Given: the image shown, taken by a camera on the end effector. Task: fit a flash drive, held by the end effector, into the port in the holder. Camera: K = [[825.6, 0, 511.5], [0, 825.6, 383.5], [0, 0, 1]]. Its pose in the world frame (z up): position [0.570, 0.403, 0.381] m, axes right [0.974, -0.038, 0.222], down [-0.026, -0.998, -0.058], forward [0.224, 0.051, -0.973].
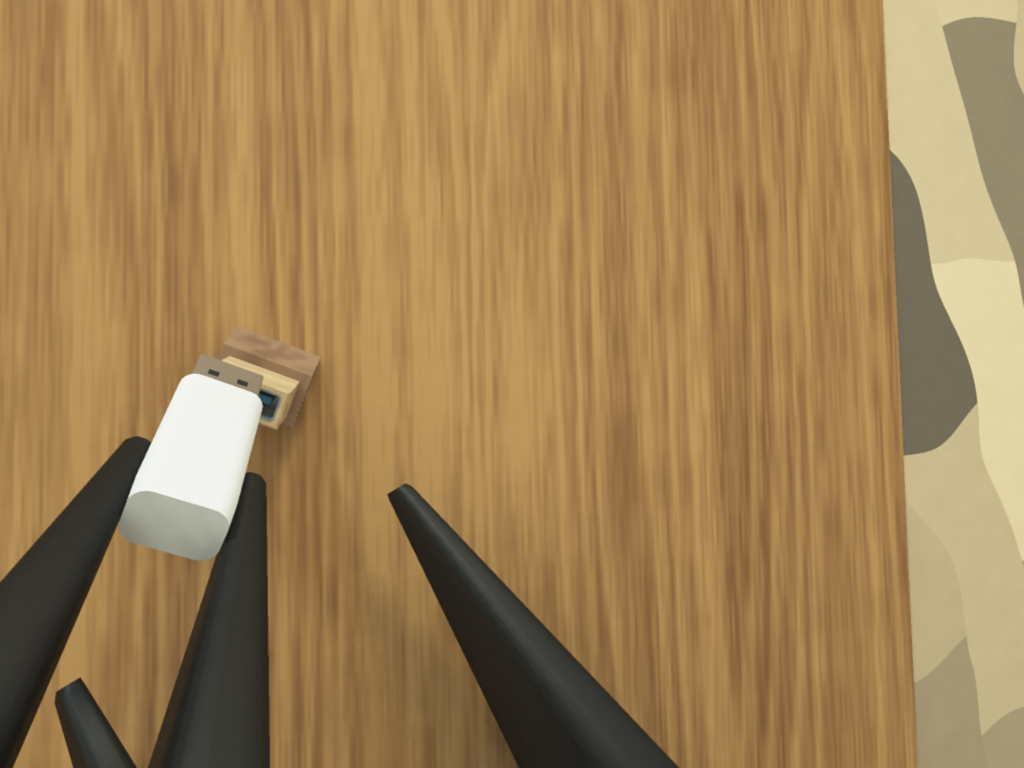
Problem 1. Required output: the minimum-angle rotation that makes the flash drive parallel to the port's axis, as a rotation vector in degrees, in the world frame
[-20, 1, -1]
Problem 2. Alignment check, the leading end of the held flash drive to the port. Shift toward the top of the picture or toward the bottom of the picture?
Down
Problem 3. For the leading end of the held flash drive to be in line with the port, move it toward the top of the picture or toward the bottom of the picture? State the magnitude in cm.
0.54 cm down
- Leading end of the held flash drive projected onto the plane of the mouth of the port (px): (234, 370)
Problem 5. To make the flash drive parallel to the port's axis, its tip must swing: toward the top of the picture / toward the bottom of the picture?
Down
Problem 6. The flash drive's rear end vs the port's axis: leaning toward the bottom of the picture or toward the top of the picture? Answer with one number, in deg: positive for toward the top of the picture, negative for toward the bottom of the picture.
-20
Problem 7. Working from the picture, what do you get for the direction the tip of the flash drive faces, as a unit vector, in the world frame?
[0.07, 0.51, -0.86]
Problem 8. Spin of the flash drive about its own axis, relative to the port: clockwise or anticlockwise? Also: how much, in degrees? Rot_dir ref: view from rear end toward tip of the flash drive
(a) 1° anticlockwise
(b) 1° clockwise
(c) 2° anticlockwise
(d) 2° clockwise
d
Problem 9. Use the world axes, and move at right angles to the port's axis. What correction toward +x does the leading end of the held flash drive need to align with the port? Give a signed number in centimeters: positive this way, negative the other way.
0.18
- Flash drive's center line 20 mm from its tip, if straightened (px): (207, 387)
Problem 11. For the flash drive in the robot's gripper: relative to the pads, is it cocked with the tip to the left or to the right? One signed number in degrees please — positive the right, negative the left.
0
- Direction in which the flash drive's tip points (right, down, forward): [-0.14, -0.46, 0.88]
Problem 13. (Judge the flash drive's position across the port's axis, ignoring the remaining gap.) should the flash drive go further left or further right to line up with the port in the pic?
further right
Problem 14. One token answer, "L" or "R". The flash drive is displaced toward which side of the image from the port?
L
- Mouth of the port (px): (245, 397)
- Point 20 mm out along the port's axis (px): (226, 414)
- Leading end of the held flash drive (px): (229, 374)
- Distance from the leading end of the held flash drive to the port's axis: 0.57 cm
